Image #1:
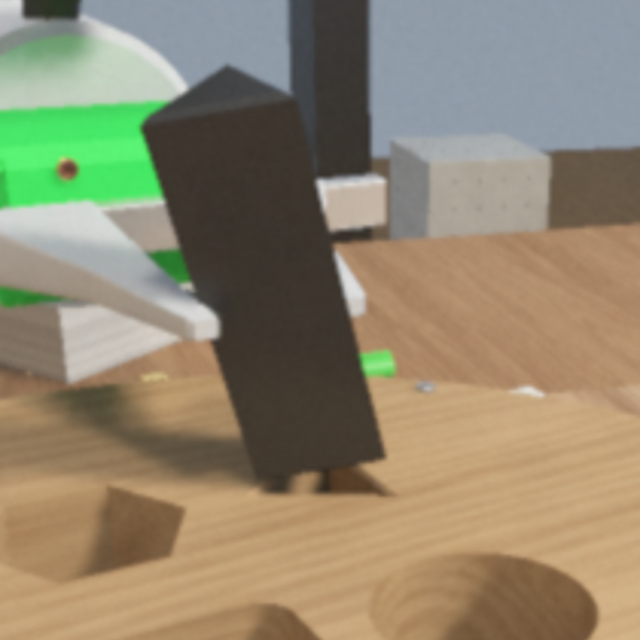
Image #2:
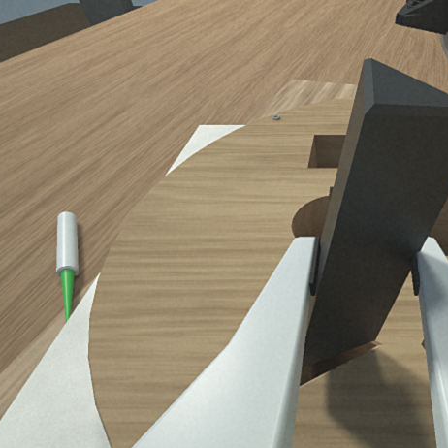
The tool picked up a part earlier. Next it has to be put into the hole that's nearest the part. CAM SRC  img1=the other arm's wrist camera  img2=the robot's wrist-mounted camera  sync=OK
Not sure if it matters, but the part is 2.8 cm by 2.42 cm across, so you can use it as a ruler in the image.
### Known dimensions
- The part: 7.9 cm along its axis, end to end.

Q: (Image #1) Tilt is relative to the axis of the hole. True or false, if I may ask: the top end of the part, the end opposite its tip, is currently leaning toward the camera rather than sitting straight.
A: True
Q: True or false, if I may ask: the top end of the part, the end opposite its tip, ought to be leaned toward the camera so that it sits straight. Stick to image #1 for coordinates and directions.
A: False
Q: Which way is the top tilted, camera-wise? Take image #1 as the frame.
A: Toward the camera.
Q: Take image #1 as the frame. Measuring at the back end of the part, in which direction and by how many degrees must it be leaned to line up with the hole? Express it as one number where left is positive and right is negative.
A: -12°
